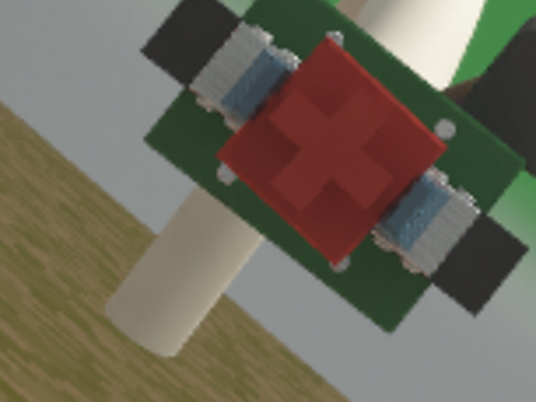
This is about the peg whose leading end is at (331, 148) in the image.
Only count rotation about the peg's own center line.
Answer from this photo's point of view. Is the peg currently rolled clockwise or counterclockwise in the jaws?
clockwise

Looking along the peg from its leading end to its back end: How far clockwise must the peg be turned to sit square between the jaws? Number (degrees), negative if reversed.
-4.5
